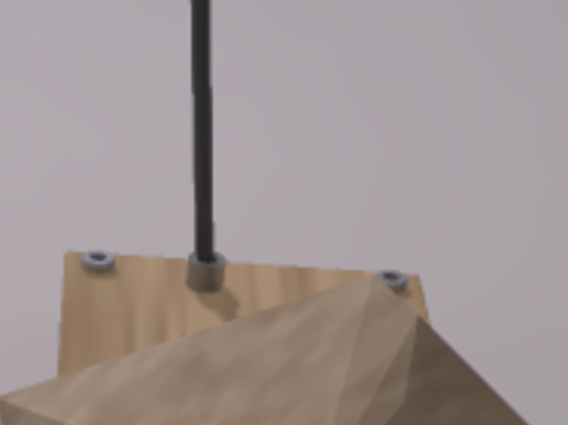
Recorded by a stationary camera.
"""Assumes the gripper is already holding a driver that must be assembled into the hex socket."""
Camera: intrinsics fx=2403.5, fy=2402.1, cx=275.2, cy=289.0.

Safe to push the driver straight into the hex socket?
No. Swing the driver's top 6.0° right and 4.4° to the near side, pivoting on its tip. Twist it 13.1° clockwise, as seen from its top. Then guide it straight in.
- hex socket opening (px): x=207, y=258
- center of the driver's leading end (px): x=204, y=256
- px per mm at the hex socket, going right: 6.1
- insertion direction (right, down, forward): [-0.10, 0.89, 0.45]
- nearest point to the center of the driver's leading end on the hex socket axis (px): x=207, y=256
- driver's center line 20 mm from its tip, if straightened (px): x=215, y=144
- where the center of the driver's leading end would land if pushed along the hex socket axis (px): x=204, y=258
